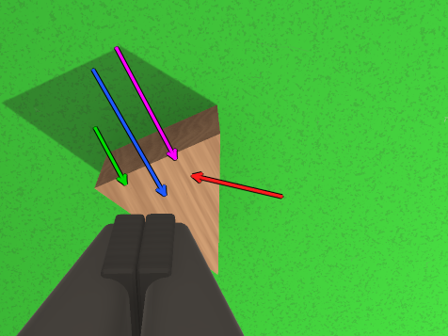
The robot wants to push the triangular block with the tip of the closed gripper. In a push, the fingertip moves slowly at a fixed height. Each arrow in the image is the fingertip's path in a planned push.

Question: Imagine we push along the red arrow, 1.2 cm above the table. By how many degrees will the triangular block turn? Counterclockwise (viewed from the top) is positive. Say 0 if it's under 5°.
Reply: 0

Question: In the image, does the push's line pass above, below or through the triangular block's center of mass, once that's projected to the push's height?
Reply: Through it

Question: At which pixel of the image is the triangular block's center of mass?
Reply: [179, 182]

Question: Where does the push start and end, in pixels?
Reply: From [281, 196] to [193, 175]
